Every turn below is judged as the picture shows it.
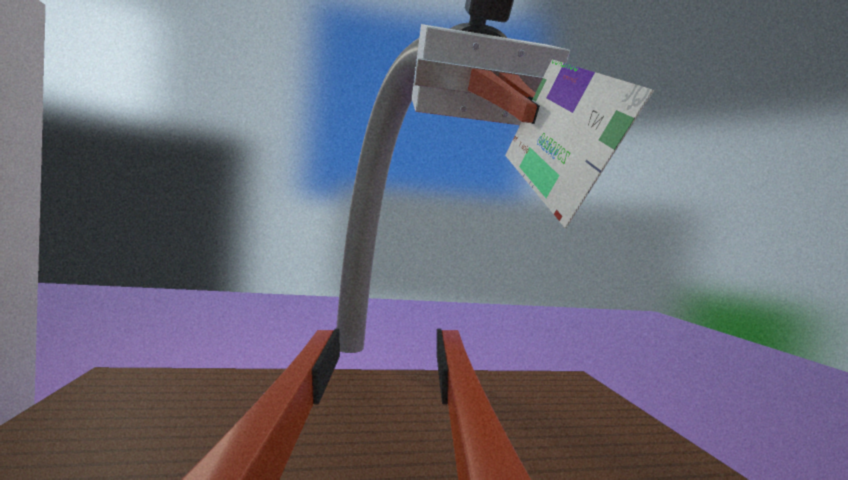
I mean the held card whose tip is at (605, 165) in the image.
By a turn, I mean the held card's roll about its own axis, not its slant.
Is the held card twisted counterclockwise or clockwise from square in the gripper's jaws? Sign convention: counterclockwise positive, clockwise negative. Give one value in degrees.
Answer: -11
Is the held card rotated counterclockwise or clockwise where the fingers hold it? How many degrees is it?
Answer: Clockwise, 11 degrees
